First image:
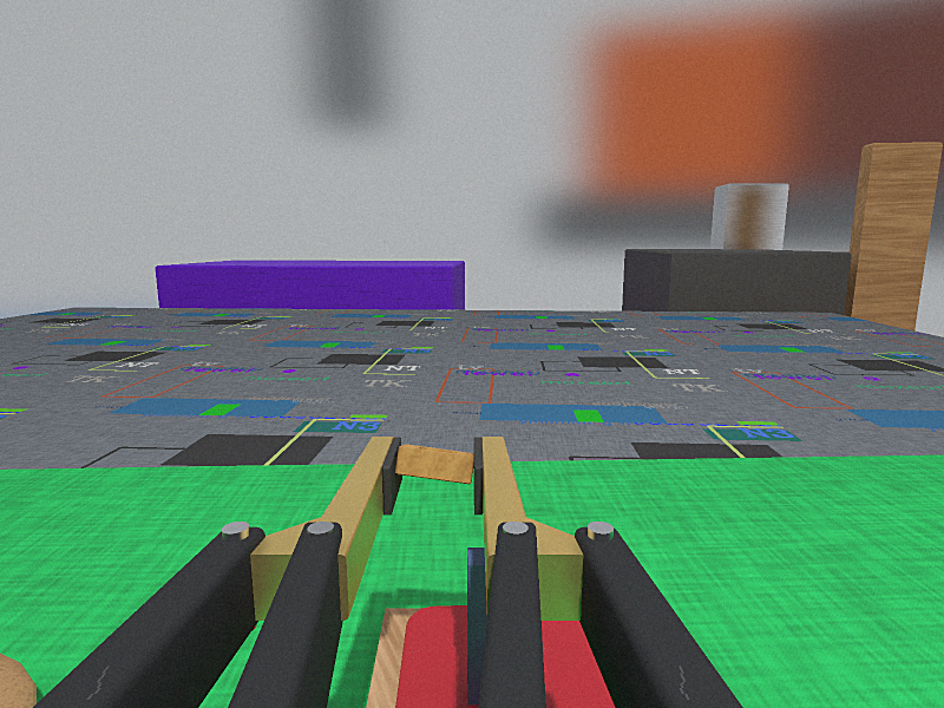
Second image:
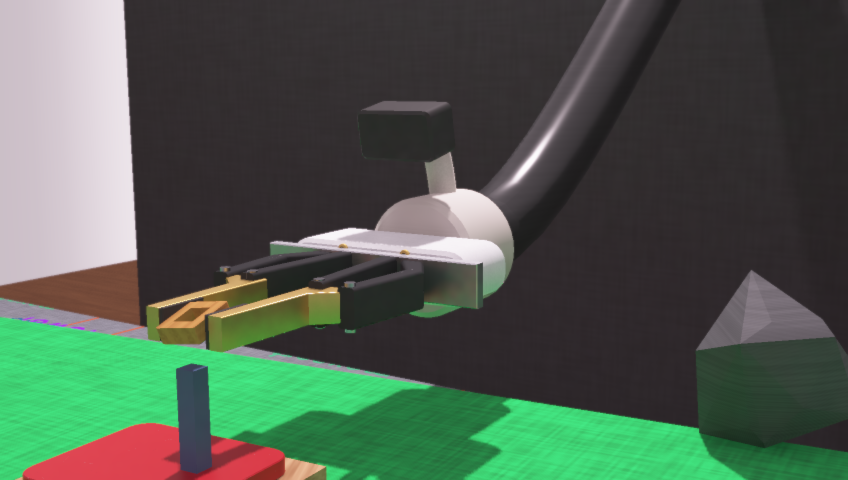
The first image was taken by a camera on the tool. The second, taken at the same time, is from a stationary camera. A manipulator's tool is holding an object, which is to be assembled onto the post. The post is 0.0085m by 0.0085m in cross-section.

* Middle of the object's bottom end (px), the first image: [434, 476]
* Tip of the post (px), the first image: [483, 555]
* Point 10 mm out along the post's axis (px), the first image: [484, 520]
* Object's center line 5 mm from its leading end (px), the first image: [437, 457]
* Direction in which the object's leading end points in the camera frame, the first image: [-0.13, 0.98, -0.12]
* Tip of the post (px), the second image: [191, 367]
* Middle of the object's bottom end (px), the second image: [198, 330]
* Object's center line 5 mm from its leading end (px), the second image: [193, 319]
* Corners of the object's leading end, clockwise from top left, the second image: [162, 344], [196, 317], [234, 317], [200, 344]
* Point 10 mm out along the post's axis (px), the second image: [190, 342]
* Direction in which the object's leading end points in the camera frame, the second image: [0.28, 0.90, 0.35]
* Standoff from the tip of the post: 18 mm
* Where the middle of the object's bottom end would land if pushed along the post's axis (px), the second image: [200, 378]
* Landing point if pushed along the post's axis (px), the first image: [435, 538]
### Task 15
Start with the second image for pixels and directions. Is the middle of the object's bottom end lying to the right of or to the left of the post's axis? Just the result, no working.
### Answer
Right
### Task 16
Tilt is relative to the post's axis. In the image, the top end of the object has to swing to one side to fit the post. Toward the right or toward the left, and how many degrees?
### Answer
Toward the right, 18°
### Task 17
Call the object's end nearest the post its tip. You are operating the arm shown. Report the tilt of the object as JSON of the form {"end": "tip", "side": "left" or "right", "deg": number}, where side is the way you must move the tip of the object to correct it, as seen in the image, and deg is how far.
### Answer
{"end": "tip", "side": "left", "deg": 18}
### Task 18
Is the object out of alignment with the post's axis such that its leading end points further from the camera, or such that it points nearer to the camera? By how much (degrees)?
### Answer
8 degrees further
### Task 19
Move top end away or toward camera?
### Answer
away
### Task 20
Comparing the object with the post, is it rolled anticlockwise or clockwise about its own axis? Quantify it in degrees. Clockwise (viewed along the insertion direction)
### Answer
2 degrees clockwise
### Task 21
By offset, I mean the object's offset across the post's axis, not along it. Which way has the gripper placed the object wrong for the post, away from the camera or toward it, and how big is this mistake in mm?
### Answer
Toward the camera, 16 mm.
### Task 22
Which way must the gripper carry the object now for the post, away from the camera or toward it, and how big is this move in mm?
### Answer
Away from the camera, 16 mm.
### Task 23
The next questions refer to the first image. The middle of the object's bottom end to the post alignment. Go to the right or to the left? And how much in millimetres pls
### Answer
13 mm right
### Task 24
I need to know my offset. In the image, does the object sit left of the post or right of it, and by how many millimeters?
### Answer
Left of it, 13 mm
